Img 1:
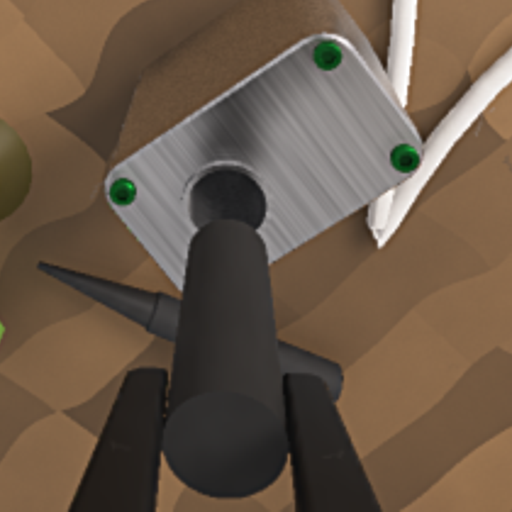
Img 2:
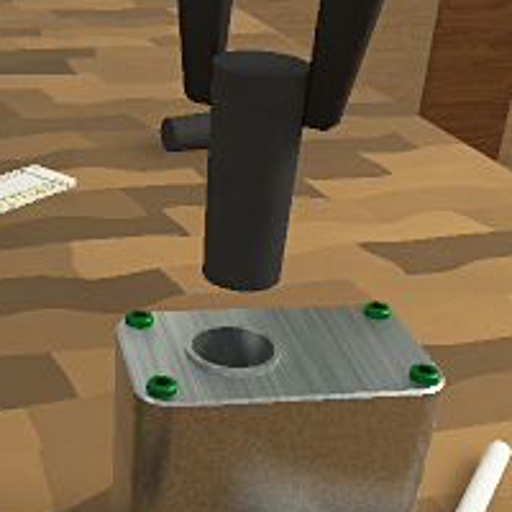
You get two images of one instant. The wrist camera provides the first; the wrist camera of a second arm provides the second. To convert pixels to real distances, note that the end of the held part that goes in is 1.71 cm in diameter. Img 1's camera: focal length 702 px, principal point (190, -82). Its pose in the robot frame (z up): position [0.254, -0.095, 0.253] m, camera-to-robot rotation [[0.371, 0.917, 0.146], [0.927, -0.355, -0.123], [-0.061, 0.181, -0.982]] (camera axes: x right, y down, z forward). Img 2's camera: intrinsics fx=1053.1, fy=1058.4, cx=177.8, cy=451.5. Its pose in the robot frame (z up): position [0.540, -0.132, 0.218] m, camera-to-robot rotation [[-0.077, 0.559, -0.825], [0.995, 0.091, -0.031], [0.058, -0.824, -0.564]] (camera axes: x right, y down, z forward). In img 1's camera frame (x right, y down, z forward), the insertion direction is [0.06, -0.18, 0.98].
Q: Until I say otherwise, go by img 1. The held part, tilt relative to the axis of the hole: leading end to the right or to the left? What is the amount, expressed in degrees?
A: 0°
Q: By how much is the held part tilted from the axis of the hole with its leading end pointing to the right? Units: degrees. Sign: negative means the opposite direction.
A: 0
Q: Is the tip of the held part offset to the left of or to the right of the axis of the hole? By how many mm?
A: 0.3 mm right
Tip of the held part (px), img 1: (227, 255)
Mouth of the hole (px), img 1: (227, 206)
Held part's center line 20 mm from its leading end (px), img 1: (226, 329)
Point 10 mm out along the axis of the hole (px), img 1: (226, 233)
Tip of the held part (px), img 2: (241, 274)
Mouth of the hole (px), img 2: (232, 346)
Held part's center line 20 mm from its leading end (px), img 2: (250, 179)
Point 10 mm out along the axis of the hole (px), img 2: (237, 304)
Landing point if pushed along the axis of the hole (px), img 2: (234, 347)
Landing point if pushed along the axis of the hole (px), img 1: (228, 206)
